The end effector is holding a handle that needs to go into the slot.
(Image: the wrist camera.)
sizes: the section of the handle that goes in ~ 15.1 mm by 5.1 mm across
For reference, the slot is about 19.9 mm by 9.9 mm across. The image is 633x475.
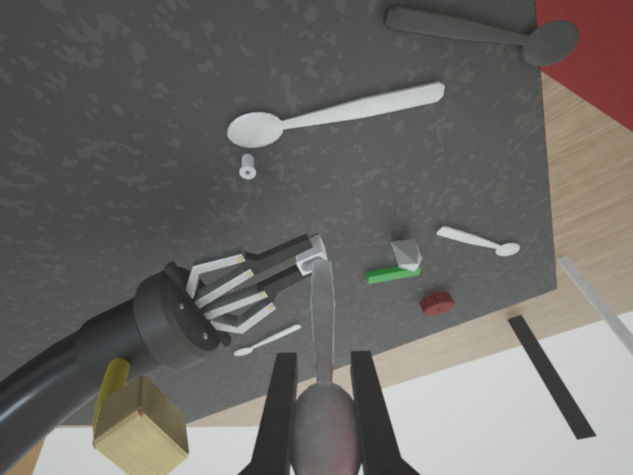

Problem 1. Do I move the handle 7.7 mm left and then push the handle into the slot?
Not yet. Swing the handle's tail end 4° right and 4° away from the camera, pivoting on its leading end. Turn it 24° counterclockwise, as seen from its tail end. Then make that move, and guide it straight in.
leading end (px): (321, 261)
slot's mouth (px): (312, 263)
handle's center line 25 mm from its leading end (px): (322, 275)
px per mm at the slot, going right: 1.2
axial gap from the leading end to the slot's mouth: 0.6 mm
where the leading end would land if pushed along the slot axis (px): (321, 260)
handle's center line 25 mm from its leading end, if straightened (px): (324, 277)
